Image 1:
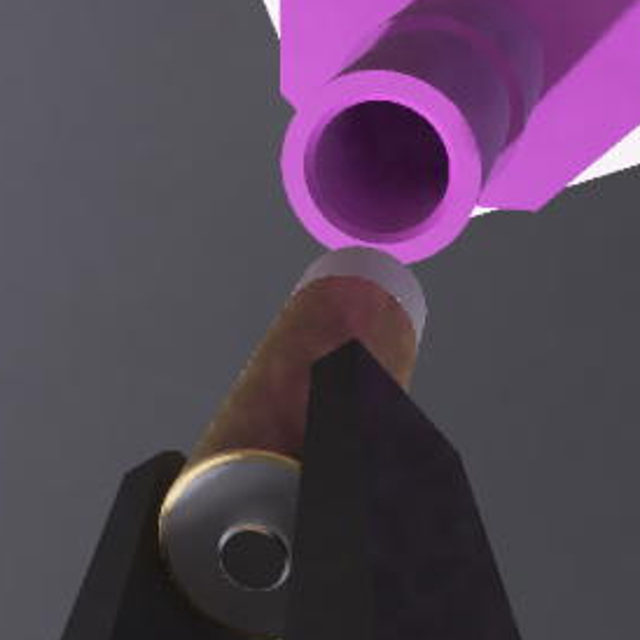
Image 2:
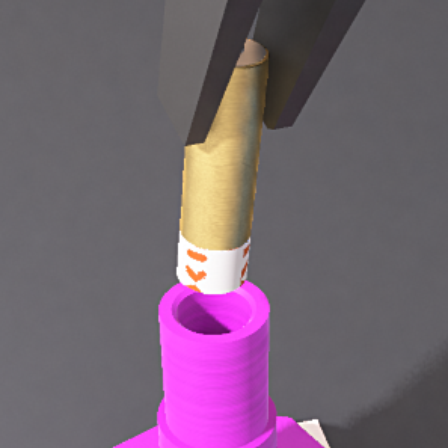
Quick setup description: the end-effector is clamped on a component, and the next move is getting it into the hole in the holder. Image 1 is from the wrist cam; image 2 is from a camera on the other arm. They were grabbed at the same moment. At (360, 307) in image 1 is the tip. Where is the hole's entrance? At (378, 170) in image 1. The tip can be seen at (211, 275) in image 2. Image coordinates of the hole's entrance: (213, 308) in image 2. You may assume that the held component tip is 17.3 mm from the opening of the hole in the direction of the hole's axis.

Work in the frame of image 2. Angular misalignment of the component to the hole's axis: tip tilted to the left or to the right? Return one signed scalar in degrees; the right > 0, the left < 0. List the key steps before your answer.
Tip at (211, 275)
30 mm back along its center line: (222, 147)
If it were straight, that would be at (207, 150)
The difference has a component of 14.5 px to the right
At about 5.24 px/mm, that's 14.5 / 5.24 = 2.8 mm
Its rear end leans asin(2.8 / 30) = 5° that way, so its tip points to the left
So: -5
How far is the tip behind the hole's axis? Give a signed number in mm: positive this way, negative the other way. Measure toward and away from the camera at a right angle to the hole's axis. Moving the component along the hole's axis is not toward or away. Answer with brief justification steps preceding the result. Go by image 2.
Image 2: tip at (211, 275), hole at (213, 308)
Image 1: tip at (360, 307), hole at (378, 170)
Let g be the gap along the axis, d the offset away from image 2's camera, and s the offset to the right in image 2
s ≈ -0.3 mm
In image 2 it looks 6.8 mm out along the axis: 0.78 g + 0.62 d = 6.8
In image 1 it looks 13.0 mm out along the axis: 0.33 g - 0.65 d - 0.69 s = 13.0
Solving: g = 17.4 mm, d = -10.9 mm
So: -10.9
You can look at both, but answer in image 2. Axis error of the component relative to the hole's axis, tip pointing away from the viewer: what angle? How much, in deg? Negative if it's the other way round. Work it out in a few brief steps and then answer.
Tip at (211, 275)
30 mm back along its center line: (222, 147)
If it were straight, that would be at (207, 150)
The difference has a component of 3.1 px away from the viewer
At about 2.7 px/mm, that's 3.1 / 2.7 = 1.1 mm
Its rear end leans asin(1.1 / 30) = 2° that way, so its tip points toward the viewer
So: -2
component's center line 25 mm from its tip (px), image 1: (320, 400)
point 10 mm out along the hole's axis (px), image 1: (360, 193)
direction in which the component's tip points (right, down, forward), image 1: [0.23, -0.22, 0.95]
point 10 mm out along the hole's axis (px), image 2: (212, 272)
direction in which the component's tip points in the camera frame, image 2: [0.00, 0.81, 0.59]
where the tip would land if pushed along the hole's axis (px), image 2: (213, 339)
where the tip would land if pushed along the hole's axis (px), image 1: (391, 255)
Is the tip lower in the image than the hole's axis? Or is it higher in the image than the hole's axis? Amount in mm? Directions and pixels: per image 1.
lower, 10.7 mm
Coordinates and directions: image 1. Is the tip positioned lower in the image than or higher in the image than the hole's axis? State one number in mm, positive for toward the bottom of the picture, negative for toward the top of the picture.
+10.7
